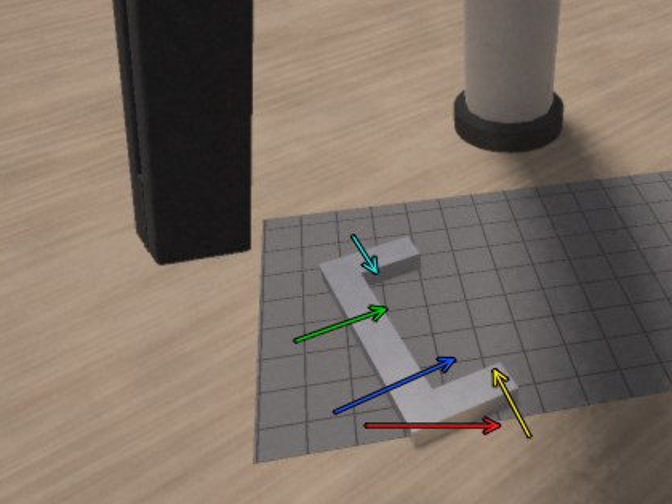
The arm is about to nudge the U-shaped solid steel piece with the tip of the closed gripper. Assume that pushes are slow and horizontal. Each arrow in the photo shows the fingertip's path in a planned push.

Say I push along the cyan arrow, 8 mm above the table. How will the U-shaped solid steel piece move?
It slides along with almost no turn.
